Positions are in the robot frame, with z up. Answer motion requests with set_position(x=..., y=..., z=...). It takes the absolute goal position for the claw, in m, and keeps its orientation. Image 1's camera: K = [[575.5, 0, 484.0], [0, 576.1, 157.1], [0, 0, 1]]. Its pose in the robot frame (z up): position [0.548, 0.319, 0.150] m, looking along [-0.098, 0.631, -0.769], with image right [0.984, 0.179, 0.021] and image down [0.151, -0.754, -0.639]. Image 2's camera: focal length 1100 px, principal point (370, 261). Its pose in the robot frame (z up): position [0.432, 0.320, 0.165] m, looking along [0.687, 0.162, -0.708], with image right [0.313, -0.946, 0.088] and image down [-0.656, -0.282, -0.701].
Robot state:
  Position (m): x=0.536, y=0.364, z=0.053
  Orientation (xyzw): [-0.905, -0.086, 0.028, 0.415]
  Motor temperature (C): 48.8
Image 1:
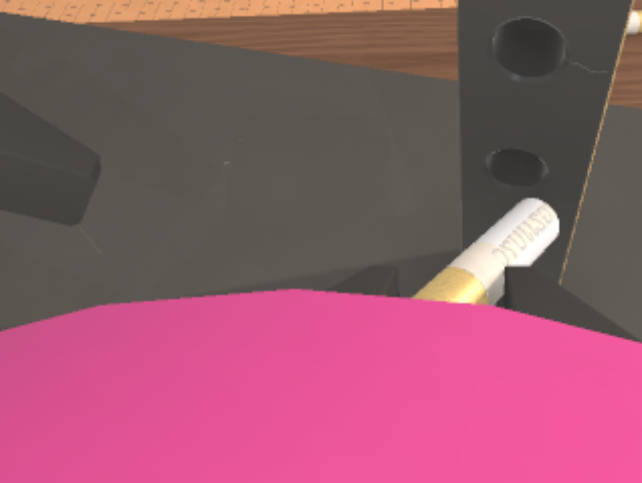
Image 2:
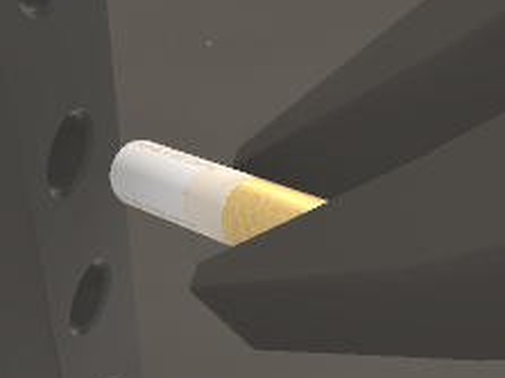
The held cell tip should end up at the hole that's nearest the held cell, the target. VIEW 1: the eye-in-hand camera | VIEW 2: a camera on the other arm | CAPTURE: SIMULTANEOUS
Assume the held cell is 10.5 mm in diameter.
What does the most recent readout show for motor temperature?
48.8 C

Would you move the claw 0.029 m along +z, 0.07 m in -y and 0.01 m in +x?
set_position(x=0.546, y=0.294, z=0.082)
